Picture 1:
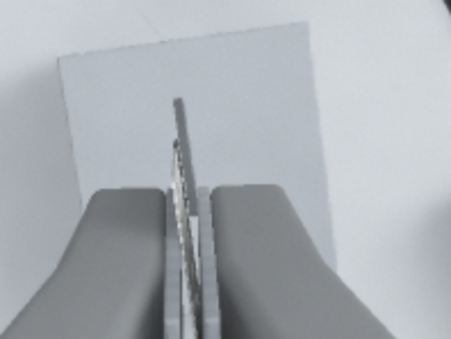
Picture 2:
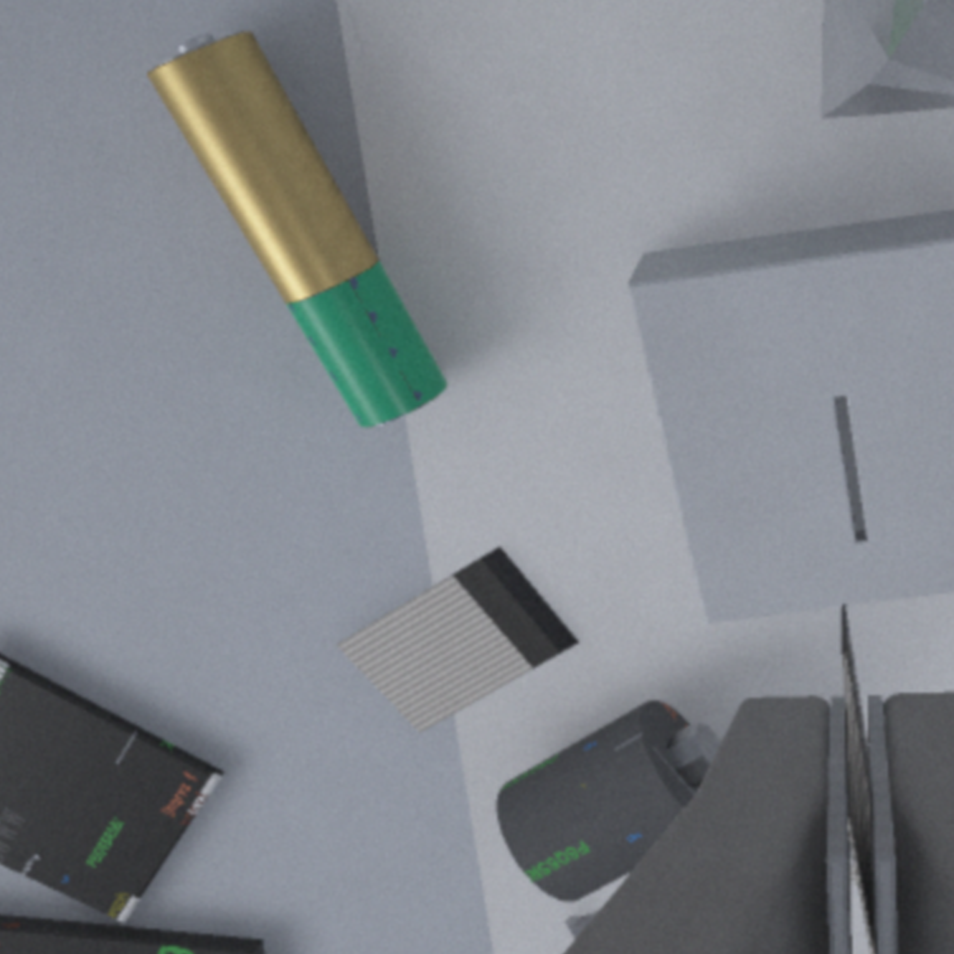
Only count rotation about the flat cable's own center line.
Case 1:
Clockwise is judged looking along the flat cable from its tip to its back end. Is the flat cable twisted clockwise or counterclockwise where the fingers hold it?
clockwise

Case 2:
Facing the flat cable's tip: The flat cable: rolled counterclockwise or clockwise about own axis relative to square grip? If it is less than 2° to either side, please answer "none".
clockwise

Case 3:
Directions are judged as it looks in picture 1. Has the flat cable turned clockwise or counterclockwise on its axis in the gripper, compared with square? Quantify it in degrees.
7° counterclockwise

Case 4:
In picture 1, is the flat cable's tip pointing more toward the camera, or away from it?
away
